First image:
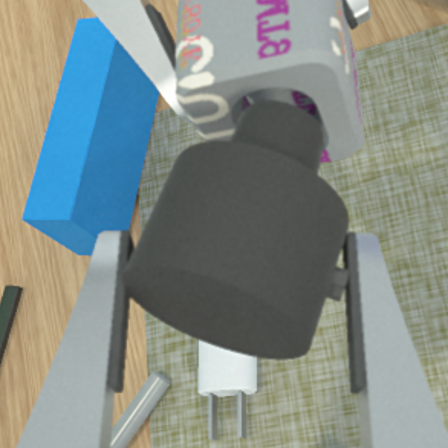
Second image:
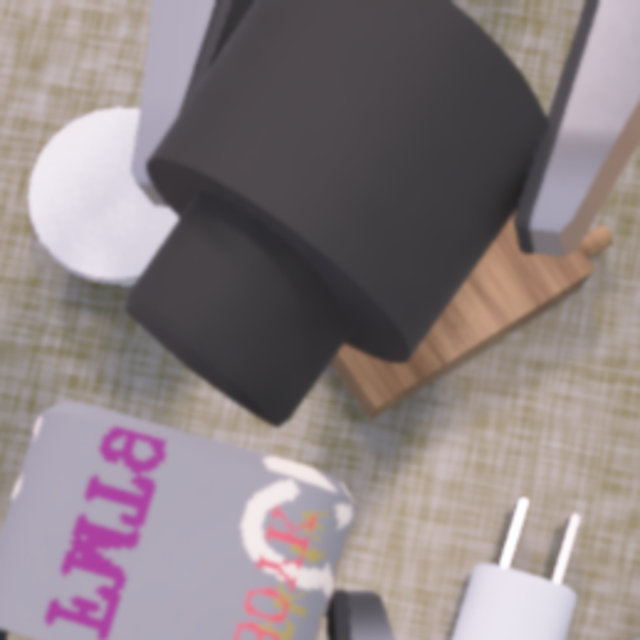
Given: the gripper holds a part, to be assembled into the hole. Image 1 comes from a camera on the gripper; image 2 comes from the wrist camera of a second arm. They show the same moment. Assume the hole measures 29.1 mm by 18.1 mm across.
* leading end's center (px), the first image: (281, 143)
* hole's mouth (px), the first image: (281, 129)
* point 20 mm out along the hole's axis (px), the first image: (285, 212)
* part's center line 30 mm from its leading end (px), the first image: (230, 277)
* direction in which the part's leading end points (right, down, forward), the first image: [0.33, -0.86, 0.40]
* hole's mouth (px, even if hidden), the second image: (203, 472)
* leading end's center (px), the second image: (205, 371)
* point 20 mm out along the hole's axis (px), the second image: (253, 311)
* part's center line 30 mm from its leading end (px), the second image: (367, 138)
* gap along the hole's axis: 9.3 mm
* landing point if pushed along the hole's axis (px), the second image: (179, 451)
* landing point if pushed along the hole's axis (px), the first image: (280, 104)
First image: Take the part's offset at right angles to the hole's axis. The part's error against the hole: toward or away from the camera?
Toward
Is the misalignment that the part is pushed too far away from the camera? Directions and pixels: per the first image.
No
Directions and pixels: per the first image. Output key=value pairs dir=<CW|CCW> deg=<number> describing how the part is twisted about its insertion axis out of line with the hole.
dir=CW deg=18
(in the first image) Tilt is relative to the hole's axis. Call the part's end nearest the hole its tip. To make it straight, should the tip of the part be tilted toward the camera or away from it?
The tip should be tilted 2° toward the camera.
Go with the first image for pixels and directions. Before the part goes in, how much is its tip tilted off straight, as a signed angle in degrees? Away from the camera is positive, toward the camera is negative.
+2°
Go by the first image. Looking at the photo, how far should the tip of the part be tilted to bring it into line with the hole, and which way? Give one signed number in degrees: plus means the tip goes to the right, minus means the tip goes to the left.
-20°
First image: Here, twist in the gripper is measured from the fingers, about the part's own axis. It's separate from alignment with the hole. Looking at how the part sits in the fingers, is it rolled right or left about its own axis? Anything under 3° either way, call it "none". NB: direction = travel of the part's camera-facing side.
none
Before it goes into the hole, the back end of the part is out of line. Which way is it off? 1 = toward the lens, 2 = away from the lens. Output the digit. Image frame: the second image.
1
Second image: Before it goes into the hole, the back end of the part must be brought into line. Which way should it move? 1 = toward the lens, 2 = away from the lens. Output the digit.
2
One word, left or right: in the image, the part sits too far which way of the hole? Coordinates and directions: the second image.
left
